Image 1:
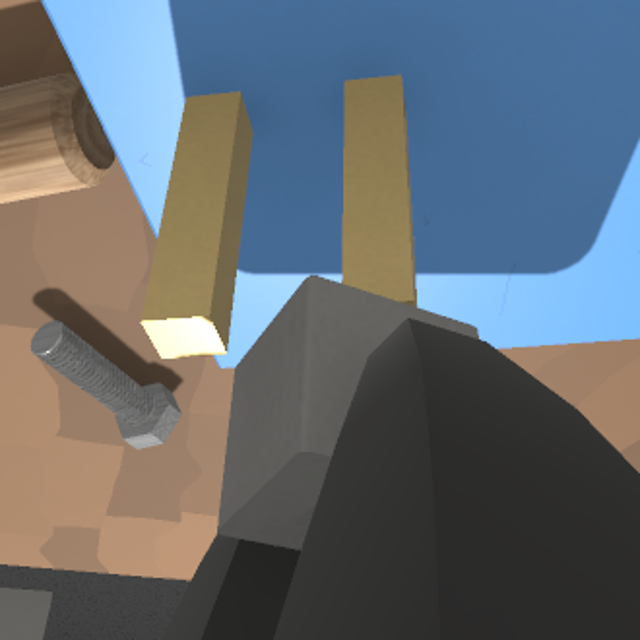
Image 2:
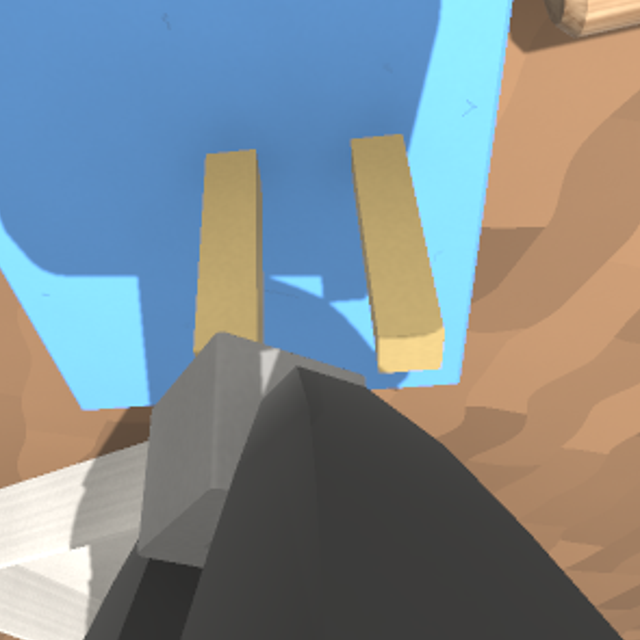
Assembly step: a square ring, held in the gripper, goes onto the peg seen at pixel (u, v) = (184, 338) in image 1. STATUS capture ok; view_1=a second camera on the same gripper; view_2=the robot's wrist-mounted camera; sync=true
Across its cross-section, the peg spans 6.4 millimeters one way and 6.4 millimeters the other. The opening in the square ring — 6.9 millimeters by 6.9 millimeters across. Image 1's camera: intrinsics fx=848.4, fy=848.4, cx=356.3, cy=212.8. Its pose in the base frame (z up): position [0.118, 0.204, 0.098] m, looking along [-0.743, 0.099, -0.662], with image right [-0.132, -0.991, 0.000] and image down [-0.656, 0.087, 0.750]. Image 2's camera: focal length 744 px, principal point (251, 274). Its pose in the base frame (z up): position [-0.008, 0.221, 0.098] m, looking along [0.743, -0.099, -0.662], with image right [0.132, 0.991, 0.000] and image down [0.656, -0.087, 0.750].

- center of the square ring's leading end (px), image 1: (352, 347)
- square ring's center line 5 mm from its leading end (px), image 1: (352, 398)
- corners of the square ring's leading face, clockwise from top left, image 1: (309, 270), (481, 325), (387, 409), (232, 368)
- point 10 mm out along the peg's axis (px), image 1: (169, 438)
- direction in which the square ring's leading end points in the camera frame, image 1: [0.00, -0.74, 0.67]
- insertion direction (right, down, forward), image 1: [0.00, -0.75, 0.66]
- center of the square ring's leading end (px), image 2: (255, 392)
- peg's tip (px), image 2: (410, 353)
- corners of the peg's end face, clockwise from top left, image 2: (378, 337), (445, 331), (441, 368), (378, 373)
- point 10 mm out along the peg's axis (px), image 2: (426, 442)
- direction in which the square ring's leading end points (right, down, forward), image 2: [0.00, -0.76, 0.65]
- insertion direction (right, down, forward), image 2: [0.00, -0.75, 0.66]
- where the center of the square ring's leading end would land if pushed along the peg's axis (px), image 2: (255, 369)
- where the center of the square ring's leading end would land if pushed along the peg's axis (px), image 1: (352, 321)
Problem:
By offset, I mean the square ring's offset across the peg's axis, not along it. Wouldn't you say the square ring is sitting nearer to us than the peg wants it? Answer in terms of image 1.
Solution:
Yes
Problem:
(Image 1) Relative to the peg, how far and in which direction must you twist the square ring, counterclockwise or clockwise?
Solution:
Twist it 35° counterclockwise.
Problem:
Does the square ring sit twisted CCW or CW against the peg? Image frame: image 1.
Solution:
It sits twisted 35° CW.
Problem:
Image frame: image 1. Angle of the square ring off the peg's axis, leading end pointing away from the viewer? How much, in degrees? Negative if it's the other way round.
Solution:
1
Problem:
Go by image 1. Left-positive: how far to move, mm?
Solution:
15.1 mm
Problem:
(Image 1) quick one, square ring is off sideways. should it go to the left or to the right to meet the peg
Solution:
to the left
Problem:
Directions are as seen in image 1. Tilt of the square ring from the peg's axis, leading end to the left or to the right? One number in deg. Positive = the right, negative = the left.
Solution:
0
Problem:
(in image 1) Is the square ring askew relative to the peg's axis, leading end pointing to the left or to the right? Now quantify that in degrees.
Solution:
0°
